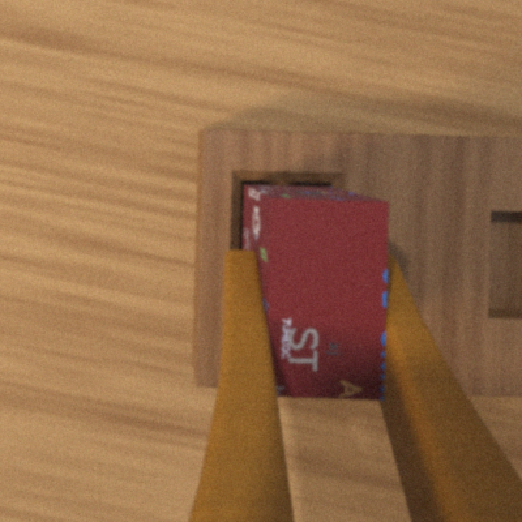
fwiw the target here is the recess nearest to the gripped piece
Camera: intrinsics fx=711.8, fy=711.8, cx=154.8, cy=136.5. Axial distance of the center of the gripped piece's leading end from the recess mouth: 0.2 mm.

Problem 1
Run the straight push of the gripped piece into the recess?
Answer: Yes. It's lined up and straight, so guide it straight in.
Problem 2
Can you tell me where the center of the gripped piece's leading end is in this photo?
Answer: (286, 260)
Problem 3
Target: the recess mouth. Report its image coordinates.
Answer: (286, 258)
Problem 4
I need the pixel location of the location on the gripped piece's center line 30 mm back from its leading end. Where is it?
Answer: (320, 292)
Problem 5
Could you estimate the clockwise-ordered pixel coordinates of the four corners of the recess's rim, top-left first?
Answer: (242, 180), (335, 182), (331, 336), (237, 333)
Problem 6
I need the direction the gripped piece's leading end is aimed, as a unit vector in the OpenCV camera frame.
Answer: [0.01, 0.01, 1.00]
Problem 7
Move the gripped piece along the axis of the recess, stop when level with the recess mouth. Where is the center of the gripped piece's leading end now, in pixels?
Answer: (286, 260)
